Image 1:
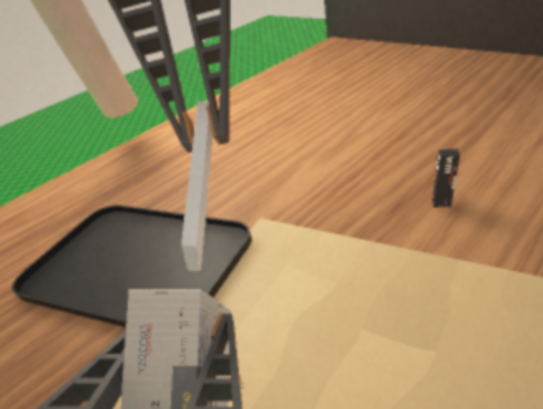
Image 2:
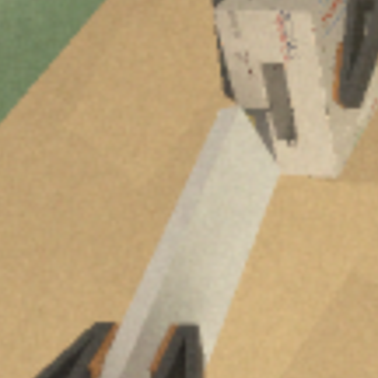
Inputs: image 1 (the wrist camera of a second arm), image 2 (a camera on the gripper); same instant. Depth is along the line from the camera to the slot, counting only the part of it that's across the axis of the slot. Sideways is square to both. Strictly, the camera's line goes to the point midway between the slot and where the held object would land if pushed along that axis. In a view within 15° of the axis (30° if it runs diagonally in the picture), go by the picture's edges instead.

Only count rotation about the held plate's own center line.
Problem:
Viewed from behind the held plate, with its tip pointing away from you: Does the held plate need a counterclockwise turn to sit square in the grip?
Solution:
No
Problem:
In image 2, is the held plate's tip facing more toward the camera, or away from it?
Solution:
Away
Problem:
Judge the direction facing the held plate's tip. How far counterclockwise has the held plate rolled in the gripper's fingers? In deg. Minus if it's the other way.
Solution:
-19.0
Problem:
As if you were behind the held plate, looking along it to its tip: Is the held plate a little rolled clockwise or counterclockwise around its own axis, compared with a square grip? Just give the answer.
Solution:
Counterclockwise
